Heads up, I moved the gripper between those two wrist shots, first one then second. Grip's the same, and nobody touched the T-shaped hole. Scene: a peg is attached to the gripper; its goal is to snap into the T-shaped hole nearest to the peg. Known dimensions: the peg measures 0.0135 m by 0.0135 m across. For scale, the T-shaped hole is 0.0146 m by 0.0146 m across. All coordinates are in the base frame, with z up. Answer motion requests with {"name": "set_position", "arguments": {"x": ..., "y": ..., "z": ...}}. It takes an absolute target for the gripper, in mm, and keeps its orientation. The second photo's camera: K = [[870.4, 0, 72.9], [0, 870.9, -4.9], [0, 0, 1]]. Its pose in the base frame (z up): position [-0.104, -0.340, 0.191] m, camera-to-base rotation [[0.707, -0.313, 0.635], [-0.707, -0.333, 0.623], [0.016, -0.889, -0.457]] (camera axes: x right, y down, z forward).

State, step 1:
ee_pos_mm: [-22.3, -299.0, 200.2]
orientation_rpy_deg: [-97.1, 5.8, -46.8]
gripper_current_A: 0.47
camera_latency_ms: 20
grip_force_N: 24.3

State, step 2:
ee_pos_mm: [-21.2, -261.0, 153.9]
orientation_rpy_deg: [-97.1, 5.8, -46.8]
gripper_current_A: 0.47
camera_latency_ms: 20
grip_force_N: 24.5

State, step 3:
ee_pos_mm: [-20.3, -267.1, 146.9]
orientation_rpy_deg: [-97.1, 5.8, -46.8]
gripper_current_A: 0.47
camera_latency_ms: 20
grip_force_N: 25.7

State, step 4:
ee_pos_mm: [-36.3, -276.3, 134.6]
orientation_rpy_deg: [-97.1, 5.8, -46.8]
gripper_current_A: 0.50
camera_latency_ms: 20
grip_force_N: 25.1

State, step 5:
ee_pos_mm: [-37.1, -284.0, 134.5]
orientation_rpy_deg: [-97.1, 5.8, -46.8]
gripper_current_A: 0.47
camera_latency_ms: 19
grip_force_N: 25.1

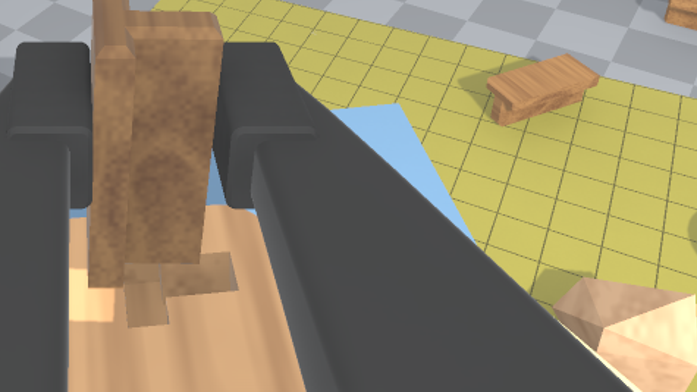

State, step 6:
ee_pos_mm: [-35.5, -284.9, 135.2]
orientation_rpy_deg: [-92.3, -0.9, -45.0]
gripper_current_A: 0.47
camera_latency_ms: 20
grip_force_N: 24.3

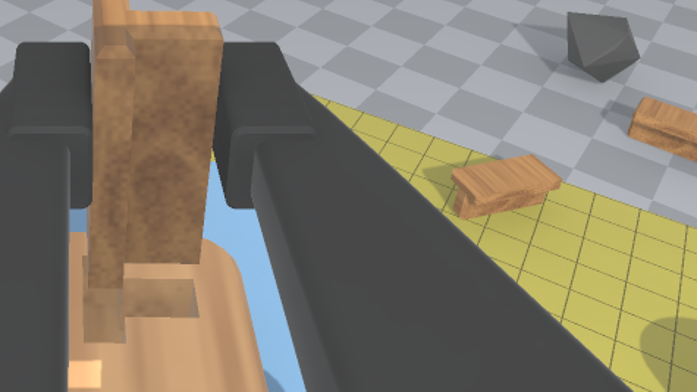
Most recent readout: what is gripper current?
0.47 A
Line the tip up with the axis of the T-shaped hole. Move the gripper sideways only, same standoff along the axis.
{"name": "set_position", "arguments": {"x": -34.8, "y": -284.5, "z": 135.2}}
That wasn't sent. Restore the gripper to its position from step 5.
{"name": "set_position", "arguments": {"x": -37.1, "y": -284.0, "z": 134.5}}
